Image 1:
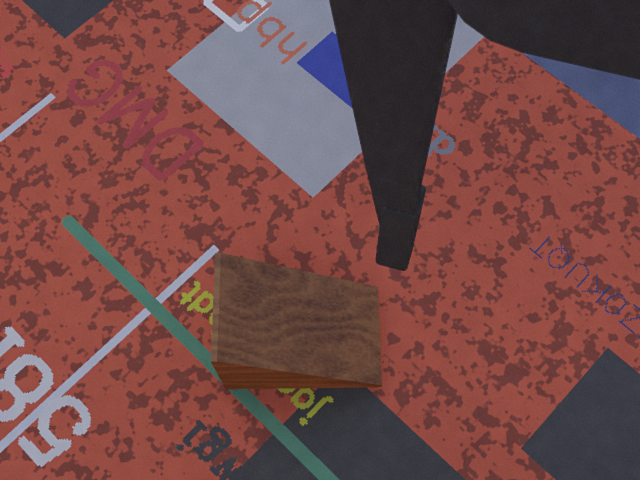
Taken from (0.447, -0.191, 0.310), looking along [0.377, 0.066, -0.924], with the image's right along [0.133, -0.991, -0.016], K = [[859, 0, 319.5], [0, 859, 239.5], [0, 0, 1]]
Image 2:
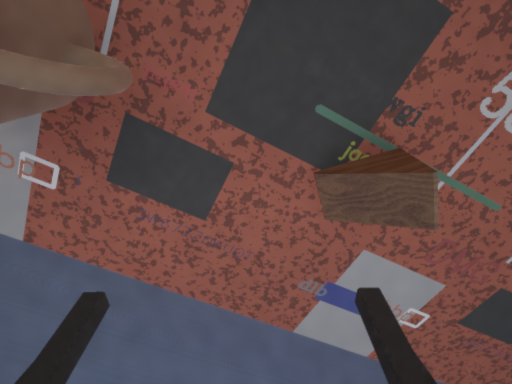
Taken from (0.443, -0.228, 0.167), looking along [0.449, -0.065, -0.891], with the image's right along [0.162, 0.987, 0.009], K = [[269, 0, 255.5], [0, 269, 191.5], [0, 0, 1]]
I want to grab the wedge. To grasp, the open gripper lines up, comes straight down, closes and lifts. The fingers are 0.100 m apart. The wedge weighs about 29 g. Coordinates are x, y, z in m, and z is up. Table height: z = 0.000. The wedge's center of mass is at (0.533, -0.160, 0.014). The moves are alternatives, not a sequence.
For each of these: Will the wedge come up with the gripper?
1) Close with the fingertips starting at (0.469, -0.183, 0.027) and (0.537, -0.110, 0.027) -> No.
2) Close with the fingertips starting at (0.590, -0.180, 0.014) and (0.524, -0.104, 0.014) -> No.
